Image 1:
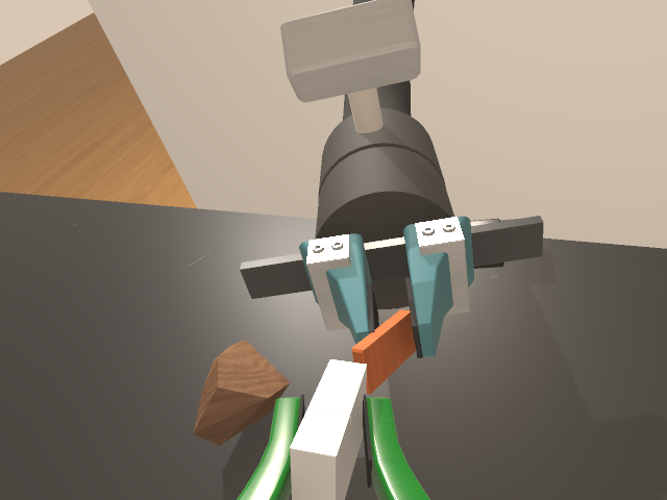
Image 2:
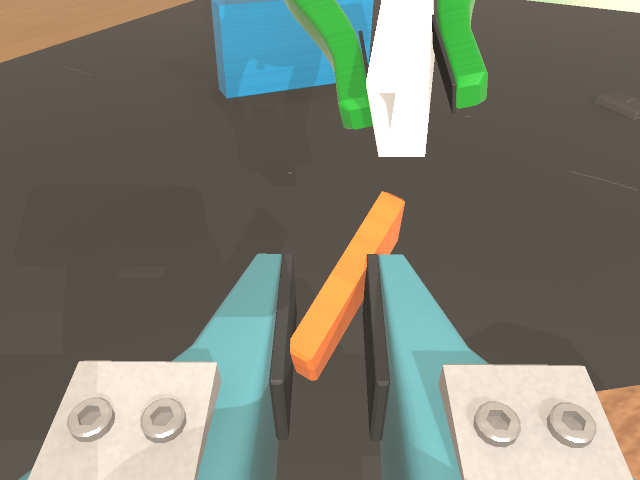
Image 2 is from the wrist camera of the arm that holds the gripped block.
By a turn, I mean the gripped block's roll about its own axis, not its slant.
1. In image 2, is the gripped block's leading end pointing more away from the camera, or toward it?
away
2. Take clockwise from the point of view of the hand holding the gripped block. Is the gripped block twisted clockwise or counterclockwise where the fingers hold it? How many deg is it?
counterclockwise, 2°
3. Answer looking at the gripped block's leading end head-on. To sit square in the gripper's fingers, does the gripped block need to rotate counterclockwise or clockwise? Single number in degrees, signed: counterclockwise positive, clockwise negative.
2
